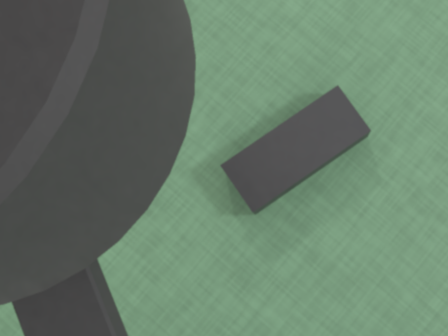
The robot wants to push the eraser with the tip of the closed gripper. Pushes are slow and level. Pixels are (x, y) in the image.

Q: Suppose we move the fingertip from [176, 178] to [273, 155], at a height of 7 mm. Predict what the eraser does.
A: It slides along with almost no turn.
